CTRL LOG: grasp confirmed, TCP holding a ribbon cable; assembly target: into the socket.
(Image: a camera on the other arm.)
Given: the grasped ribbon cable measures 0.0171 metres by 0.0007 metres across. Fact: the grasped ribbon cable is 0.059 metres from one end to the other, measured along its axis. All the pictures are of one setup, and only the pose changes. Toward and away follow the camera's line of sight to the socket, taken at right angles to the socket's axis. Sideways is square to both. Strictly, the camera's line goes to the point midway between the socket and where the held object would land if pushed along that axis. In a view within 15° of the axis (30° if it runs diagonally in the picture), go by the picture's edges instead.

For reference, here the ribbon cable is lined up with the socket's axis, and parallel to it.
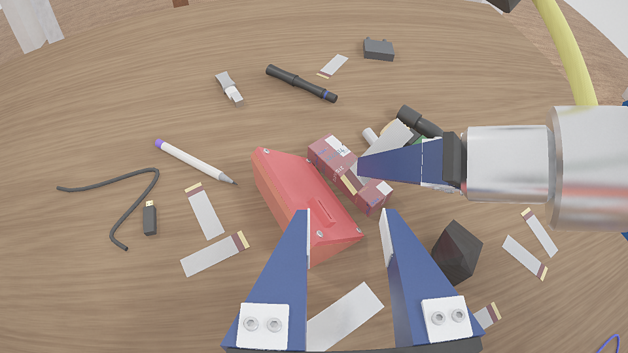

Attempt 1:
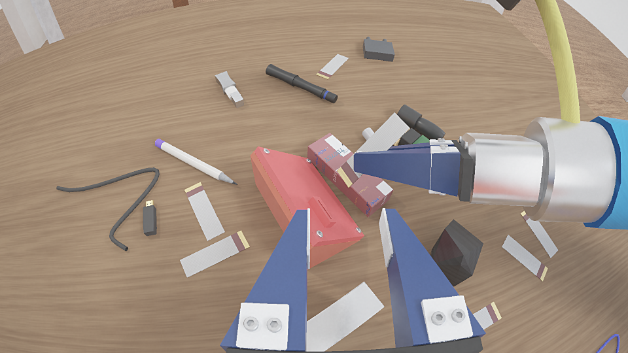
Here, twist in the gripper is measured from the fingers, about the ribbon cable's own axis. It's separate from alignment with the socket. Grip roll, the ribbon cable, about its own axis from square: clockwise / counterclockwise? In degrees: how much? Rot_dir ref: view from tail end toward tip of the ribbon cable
clockwise, 31°

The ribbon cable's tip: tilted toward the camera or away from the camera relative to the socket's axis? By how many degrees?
toward, 3°

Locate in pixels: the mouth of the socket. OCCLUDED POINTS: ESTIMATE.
x=324, y=209

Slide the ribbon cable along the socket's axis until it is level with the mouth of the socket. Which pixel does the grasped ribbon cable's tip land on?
x=320, y=202

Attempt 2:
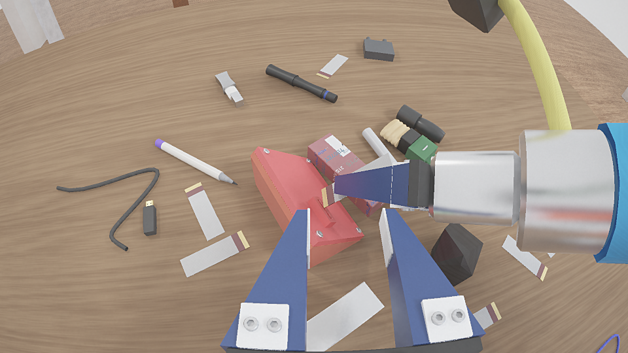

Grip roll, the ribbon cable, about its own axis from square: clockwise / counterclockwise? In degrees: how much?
clockwise, 23°

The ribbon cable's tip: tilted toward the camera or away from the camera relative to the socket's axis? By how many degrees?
away, 3°

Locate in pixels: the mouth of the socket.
x=324, y=209

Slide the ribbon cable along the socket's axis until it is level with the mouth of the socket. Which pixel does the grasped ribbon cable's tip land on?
x=320, y=200

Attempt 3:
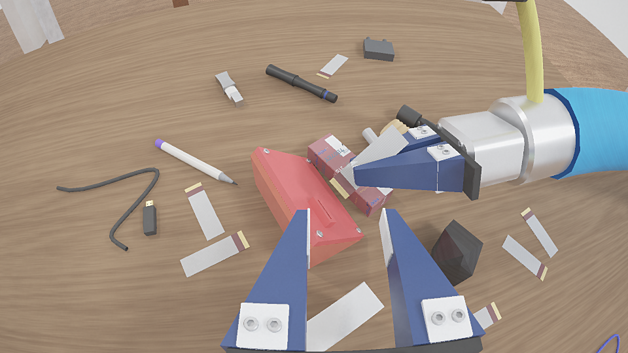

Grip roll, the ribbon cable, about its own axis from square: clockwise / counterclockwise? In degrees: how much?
clockwise, 27°

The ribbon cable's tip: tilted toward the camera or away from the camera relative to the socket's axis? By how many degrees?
toward, 9°

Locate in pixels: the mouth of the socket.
x=324, y=209

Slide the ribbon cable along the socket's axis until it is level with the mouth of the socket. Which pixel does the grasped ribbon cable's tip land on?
x=320, y=207
